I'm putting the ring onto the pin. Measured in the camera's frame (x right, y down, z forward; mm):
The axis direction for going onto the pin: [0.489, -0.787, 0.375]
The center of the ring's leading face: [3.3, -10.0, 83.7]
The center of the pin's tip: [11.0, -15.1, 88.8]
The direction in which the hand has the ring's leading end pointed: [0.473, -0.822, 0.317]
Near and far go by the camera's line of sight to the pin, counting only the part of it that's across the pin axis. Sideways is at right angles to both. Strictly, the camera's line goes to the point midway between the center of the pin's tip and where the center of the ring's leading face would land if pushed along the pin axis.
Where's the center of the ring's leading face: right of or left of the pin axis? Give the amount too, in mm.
4 mm left

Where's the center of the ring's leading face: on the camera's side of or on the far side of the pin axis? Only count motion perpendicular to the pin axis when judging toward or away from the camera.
Camera's side

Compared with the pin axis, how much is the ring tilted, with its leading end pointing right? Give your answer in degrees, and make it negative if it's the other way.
-2

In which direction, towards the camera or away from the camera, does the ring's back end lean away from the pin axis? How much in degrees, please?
4° away
